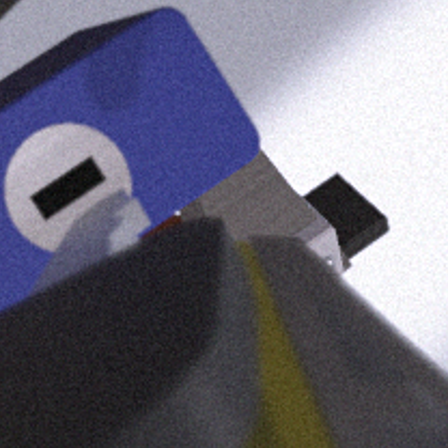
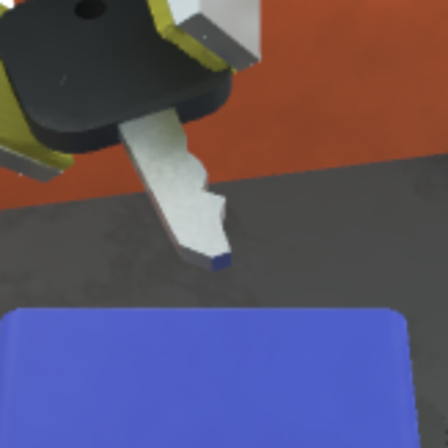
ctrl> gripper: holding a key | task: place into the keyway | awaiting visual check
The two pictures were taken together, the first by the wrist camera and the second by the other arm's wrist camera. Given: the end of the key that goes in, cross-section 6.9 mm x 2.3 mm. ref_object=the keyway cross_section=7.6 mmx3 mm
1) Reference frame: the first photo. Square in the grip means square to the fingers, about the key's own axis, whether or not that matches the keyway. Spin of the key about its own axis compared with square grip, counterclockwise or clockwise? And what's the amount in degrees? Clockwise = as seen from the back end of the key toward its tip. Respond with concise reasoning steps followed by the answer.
Across its tip, its midline runs from x=113, y=192 to x=126, y=215
Square in the fingers, that would run from x=119, y=191 to x=119, y=216
So it's rolled about 31° counterclockwise
Final answer: Counterclockwise, 31°
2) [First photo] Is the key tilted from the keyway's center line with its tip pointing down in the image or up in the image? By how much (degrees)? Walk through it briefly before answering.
Tip at x=119, y=204
30 mm back along its center line: x=46, y=357
If it were straight, that would be at x=233, y=283
The difference has a component of 80.1 px down in the image
At about 18.11 px/mm, that's 80.1 / 18.11 = 4.4 mm
Its back end leans asin(4.4 / 30) = 8° that way, so its tip points up in the image
Final answer: Up, 8°
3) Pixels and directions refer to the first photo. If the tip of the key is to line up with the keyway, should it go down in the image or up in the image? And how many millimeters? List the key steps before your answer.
Tip at x=119, y=204, keyway at x=68, y=188
Gap along the axis ≈ 10.3 mm
Pushed straight in, it lands at x=98, y=189
Its miss has a component of 1.2 px down in the image
Scale that way ≈ 9.99 px/mm
Offset = 1.2 / 9.99 = 0.1 mm
Final answer: Up, 0.1 mm
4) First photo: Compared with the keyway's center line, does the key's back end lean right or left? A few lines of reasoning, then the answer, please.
Tip at x=119, y=204
30 mm back along its center line: x=46, y=357
If it were straight, that would be at x=233, y=283
The difference has a component of 179.6 px left
At about 17.36 px/mm, that's 179.6 / 17.36 = 10.3 mm
Its back end leans asin(10.3 / 30) = 20° that way, so its tip points right
Final answer: Left
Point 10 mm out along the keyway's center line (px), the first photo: x=85, y=202
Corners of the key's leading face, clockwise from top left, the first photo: x=103, y=197, x=123, y=187, x=136, y=210, x=116, y=220
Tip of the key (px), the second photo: x=221, y=261
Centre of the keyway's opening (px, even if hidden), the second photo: x=197, y=354
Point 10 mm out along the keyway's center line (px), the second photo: x=197, y=274
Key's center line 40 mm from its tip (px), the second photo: x=98, y=31
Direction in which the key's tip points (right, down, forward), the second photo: [0.37, 0.78, -0.50]
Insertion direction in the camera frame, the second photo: [0.00, 0.88, -0.48]
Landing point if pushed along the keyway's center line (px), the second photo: x=222, y=344
